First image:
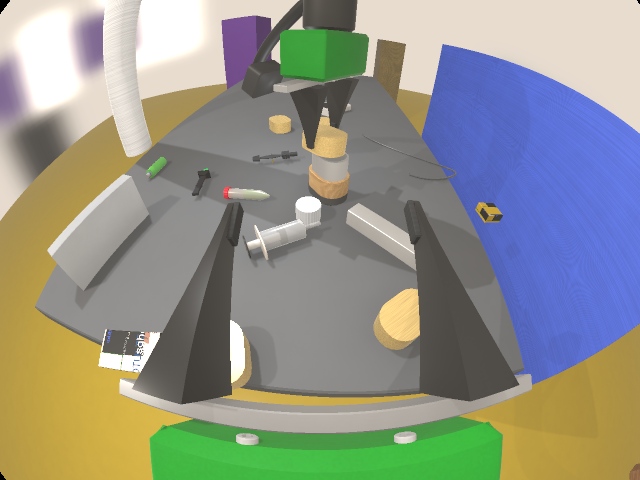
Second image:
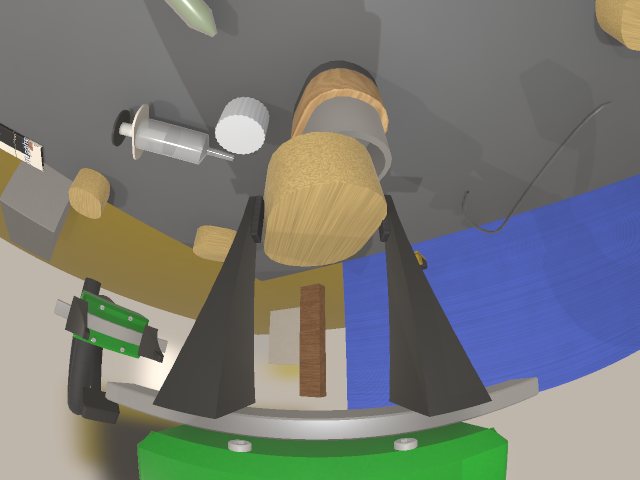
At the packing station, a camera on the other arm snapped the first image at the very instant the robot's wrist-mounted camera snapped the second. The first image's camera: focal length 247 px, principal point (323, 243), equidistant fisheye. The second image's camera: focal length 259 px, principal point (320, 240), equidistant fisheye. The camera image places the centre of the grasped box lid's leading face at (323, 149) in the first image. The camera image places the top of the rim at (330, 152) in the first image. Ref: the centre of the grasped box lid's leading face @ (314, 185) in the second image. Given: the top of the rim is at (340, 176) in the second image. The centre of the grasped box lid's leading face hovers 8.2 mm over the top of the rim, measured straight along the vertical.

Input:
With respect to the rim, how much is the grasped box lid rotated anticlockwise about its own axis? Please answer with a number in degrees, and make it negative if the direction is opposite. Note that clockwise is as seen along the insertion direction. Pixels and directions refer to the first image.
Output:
7.7

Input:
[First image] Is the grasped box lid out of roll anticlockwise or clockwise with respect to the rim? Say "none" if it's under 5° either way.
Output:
Anticlockwise

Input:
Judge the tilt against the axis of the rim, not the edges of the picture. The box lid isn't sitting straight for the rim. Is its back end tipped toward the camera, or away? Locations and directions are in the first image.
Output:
Away

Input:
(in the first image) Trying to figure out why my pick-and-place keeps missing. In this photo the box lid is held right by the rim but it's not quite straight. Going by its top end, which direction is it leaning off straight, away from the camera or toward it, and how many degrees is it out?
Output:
Away from the camera, 5.5°

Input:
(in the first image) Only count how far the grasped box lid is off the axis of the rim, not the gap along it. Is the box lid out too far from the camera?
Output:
No

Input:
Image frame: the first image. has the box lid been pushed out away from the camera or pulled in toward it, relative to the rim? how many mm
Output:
pulled in toward the camera, 7.3 mm

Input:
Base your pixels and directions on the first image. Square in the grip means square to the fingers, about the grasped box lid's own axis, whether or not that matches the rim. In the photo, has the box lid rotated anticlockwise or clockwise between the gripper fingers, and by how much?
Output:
It has rotated 15.5° clockwise between the fingers.

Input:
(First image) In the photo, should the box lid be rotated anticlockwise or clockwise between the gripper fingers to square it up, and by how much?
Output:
It should be rotated 15.5° anticlockwise between the fingers.

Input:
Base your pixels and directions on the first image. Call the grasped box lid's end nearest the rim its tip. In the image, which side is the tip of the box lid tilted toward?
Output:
Left

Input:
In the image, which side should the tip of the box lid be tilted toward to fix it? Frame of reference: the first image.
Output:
Right
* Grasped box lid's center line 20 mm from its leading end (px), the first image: (325, 132)
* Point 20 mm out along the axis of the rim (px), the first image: (331, 137)
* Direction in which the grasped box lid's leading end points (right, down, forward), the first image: [-0.11, 0.73, 0.68]
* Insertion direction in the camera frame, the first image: [-0.05, 0.66, 0.75]
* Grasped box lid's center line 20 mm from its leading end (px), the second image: (320, 229)
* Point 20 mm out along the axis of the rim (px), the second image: (343, 216)
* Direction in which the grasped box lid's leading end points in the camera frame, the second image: [-0.12, -0.87, 0.48]
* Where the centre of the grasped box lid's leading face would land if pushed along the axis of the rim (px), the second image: (314, 170)
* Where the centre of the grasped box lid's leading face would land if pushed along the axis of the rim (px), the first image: (322, 155)
